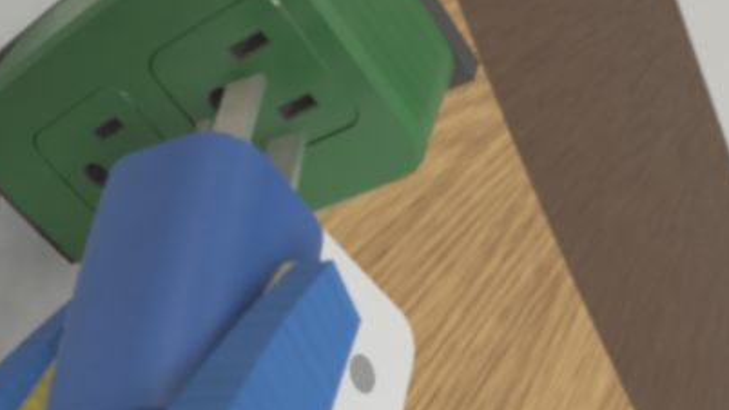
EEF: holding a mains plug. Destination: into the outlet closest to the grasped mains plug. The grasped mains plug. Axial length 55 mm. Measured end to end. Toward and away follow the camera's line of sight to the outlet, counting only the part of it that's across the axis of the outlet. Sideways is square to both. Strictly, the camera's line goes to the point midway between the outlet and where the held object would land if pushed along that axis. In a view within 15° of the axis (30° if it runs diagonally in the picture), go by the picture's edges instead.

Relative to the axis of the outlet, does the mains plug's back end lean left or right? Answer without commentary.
right
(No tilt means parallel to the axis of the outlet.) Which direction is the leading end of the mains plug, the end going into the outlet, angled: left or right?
left
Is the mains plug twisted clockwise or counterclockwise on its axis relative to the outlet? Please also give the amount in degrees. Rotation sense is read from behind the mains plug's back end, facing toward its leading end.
clockwise, 11°
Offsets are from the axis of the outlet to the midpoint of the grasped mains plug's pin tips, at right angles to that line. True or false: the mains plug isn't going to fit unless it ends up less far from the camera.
True
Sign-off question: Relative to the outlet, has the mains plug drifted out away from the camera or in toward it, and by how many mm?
Out away from the camera, 0.6 mm
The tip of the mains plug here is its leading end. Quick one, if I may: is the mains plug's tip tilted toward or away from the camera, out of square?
Toward
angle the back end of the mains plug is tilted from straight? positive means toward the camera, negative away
-2°
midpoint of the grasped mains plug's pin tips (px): [241, 117]
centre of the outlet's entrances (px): [249, 89]
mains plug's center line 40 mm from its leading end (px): [185, 360]
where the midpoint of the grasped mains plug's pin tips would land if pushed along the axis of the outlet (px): [253, 95]
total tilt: 10°
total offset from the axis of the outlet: 1.1 mm
